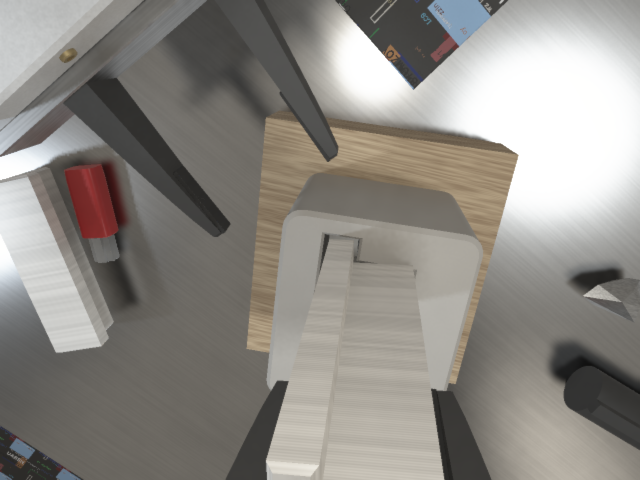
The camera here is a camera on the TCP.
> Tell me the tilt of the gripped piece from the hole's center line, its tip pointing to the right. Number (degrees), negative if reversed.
1
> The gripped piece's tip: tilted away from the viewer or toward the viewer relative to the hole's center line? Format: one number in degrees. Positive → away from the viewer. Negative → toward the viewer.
0
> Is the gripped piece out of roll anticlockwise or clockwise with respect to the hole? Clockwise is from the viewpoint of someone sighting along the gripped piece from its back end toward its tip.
anticlockwise
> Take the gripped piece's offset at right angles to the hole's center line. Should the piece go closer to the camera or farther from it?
Farther
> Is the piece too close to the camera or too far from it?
Too close
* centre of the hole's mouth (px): (363, 284)
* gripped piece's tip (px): (370, 277)
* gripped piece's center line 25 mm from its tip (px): (368, 312)
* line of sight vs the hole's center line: 26 deg
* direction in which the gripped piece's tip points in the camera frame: [0.11, -0.36, 0.93]
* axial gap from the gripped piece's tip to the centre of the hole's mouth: 0.4 mm
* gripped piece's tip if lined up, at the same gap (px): (363, 285)
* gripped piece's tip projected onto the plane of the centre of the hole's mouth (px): (370, 277)
